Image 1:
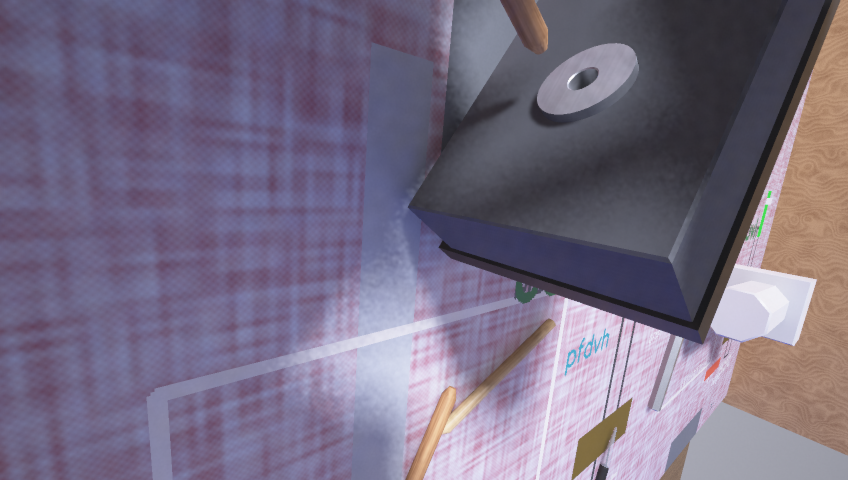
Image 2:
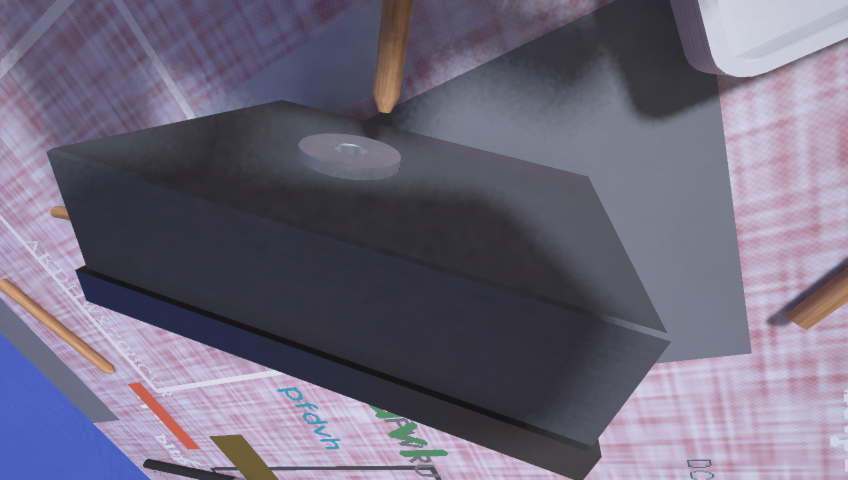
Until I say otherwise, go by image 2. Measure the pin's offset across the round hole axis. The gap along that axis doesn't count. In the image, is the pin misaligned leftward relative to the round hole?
No
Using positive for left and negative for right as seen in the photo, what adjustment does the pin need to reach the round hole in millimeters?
+5.2 mm
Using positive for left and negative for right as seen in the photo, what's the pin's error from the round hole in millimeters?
-5.2 mm
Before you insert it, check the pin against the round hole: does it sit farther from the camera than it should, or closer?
Farther
